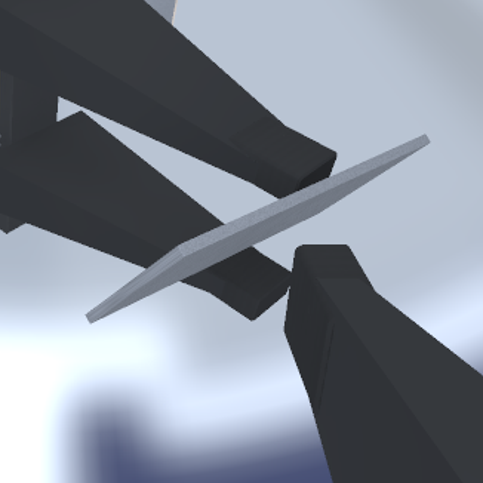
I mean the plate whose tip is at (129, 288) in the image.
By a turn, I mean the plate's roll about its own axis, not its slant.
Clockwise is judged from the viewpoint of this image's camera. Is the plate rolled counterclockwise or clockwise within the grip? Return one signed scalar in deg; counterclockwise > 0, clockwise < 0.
-30
